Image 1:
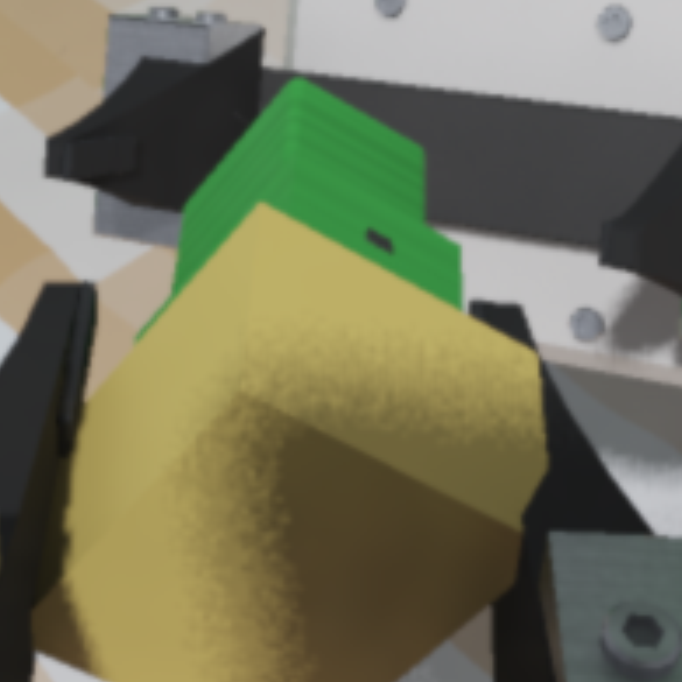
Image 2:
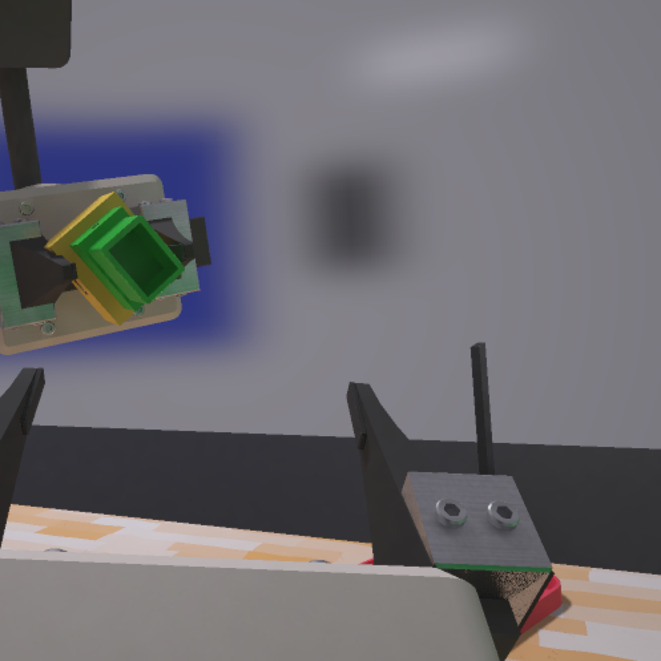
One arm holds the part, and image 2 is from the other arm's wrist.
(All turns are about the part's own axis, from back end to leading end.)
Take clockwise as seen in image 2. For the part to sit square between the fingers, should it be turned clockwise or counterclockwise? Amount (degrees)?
Clockwise, 32 degrees

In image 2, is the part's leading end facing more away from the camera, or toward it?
Toward

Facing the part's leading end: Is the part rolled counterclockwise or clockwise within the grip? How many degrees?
Counterclockwise, 32 degrees

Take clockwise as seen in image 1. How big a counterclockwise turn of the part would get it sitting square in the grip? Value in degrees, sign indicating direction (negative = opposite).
32
